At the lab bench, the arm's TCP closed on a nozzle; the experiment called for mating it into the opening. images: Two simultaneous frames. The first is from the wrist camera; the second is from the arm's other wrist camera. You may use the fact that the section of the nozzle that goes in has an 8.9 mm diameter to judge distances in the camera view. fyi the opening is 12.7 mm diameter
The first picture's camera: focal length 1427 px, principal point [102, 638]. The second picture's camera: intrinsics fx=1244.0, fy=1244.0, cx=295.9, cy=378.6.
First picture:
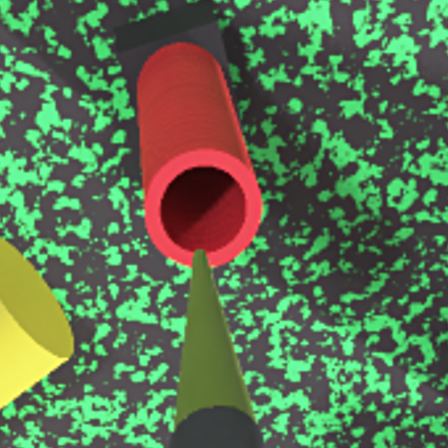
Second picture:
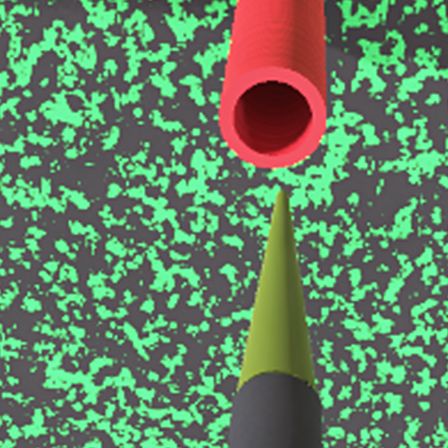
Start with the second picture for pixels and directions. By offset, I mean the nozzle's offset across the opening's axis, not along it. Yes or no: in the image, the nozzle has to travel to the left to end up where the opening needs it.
Yes

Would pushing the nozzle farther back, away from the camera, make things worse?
Yes

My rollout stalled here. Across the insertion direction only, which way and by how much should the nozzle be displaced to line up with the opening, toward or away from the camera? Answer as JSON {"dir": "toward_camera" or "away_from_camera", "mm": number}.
{"dir": "toward_camera", "mm": 0.7}

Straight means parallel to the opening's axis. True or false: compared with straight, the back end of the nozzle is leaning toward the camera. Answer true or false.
true

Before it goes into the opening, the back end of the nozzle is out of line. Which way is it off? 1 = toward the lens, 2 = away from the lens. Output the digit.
1

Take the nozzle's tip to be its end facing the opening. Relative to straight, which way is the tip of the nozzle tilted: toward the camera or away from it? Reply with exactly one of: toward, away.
away
